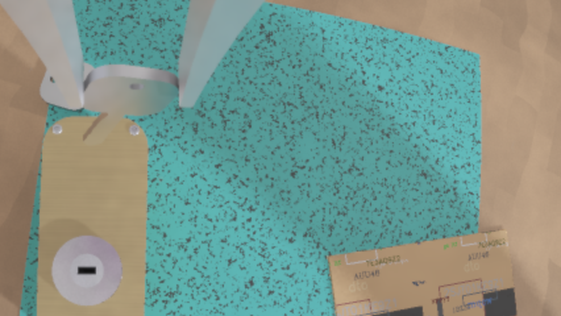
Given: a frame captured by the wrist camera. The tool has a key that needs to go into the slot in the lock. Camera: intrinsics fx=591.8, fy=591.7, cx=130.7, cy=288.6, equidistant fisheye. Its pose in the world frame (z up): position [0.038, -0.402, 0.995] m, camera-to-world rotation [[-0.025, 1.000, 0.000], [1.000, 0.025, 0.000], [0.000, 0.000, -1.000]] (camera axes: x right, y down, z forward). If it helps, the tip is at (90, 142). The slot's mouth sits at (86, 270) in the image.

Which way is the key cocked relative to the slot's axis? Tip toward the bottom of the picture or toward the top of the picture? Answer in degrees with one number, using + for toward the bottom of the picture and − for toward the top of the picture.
5.3
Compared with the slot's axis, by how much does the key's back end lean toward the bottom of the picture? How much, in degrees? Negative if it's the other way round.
-5.3
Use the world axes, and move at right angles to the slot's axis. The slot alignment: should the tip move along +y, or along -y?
-y
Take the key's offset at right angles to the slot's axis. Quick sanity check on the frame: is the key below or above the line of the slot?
Above
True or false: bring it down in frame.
True
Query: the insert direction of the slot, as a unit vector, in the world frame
[0.00, 0.00, -1.00]
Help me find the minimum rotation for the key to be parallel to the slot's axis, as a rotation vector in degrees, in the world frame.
[18, 6, 0]
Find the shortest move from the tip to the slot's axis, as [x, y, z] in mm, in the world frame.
[43.2, -1.4, 0.0]
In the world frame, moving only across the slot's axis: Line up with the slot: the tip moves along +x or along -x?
+x
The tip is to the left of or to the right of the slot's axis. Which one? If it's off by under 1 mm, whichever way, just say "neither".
Right
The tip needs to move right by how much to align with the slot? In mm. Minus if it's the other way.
-2.5
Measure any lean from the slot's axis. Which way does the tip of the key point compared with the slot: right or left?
Left
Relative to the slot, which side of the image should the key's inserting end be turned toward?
Right
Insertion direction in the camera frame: [0.00, 0.00, 1.00]
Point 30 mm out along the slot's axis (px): (79, 267)
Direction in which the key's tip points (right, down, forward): [-0.30, 0.09, 0.95]
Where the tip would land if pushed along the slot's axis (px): (94, 156)
